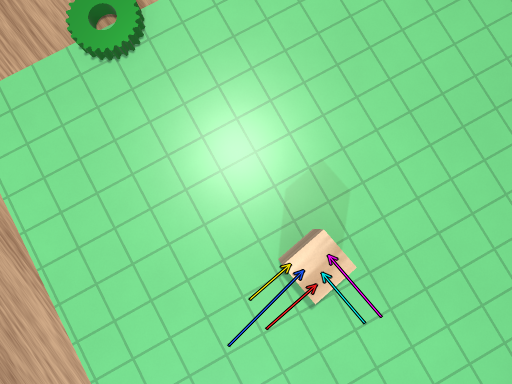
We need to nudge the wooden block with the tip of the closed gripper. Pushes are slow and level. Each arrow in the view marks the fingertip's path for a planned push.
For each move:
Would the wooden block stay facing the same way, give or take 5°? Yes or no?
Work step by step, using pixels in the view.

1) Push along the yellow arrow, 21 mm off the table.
Center of mass: (314, 262)
Path: (250, 299) to (290, 264)
Looking along the push, its line passes 8 mm left of the center of mass.
Pushing on the left turns it clockwise.
Answer: No
